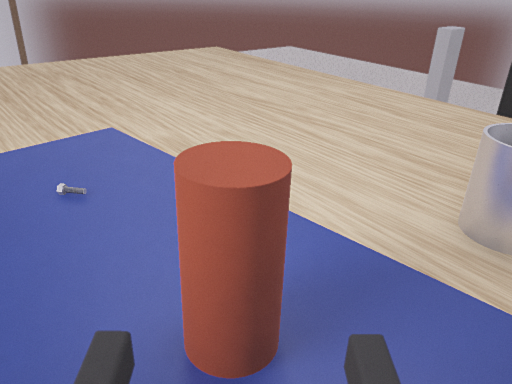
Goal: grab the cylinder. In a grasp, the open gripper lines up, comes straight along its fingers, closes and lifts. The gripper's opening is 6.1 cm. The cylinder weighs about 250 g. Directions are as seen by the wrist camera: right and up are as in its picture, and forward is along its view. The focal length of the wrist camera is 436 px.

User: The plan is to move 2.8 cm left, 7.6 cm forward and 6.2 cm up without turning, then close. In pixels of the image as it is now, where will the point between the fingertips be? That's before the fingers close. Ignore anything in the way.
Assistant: (186, 155)

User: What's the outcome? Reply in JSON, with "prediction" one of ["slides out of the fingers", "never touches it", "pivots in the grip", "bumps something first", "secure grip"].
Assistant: {"prediction": "bumps something first"}
